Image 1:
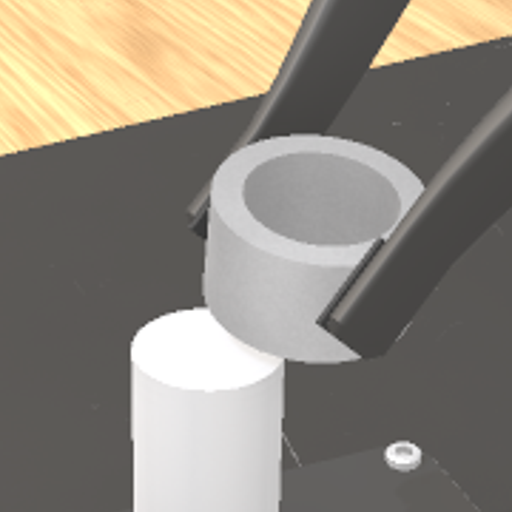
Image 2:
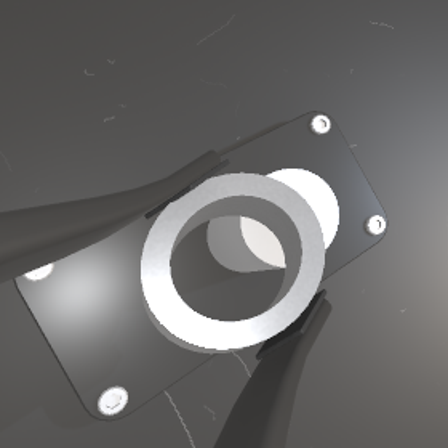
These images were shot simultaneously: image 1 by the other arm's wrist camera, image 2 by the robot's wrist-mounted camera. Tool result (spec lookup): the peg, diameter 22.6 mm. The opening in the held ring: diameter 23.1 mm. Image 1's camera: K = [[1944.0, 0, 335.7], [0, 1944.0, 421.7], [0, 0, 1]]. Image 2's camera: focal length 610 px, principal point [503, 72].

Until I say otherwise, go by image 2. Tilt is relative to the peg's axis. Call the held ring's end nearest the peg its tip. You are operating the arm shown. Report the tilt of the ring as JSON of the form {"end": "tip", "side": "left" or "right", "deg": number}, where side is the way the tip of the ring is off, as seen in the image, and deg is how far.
{"end": "tip", "side": "right", "deg": 5}
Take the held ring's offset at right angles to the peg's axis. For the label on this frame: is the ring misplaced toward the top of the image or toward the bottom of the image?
Bottom
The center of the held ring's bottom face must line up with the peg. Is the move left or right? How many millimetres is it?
13 mm right
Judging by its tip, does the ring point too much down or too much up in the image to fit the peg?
down
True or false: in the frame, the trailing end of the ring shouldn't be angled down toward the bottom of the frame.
False
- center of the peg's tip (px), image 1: [208, 348]
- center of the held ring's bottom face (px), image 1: [308, 295]
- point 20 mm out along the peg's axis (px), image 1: [209, 229]
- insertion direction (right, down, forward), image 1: [-0.04, 0.82, 0.56]
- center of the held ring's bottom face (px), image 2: [228, 270]
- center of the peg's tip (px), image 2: [291, 216]
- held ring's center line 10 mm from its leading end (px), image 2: [234, 262]
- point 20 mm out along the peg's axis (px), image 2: [318, 207]
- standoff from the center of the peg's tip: 4 mm
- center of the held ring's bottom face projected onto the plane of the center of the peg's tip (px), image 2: [225, 270]
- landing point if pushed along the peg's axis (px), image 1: [308, 316]
